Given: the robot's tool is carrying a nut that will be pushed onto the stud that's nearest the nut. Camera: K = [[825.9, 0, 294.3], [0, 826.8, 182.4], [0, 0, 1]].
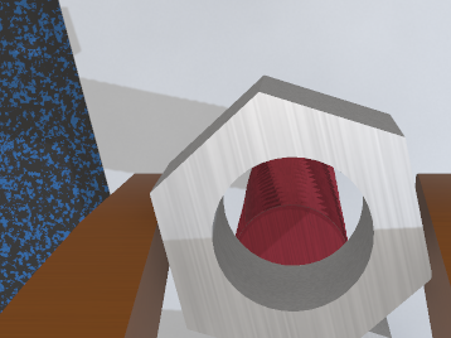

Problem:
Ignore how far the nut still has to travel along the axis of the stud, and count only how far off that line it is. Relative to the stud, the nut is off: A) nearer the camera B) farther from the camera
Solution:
A
